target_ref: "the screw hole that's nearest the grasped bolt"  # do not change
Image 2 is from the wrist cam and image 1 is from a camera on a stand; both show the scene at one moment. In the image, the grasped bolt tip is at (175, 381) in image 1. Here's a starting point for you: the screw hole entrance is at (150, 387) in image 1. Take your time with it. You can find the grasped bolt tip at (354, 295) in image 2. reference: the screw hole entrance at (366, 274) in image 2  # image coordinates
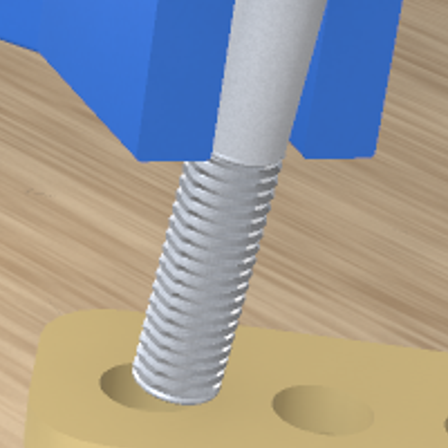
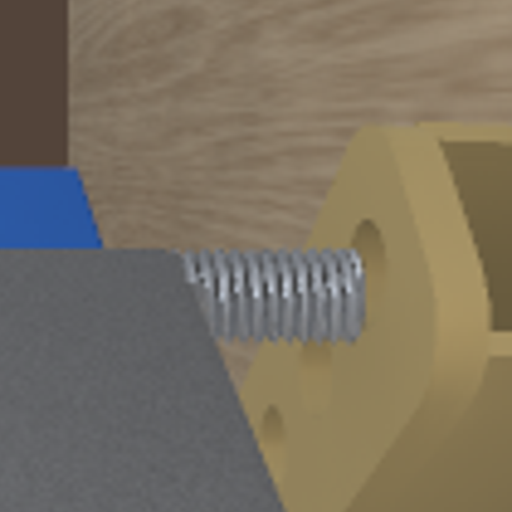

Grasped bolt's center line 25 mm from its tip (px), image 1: (219, 214)
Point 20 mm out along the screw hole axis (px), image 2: (210, 273)
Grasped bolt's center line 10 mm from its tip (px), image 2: (276, 295)
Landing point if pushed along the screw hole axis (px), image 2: (360, 295)
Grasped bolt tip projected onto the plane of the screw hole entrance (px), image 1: (174, 386)
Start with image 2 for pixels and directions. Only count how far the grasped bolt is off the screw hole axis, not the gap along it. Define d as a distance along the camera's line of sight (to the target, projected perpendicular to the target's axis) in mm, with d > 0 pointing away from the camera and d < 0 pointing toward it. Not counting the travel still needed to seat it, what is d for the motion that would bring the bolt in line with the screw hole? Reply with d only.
-1.9
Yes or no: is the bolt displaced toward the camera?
No
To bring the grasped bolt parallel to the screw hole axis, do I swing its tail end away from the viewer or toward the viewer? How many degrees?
7 degrees toward
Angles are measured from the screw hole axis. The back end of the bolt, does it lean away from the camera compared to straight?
Yes
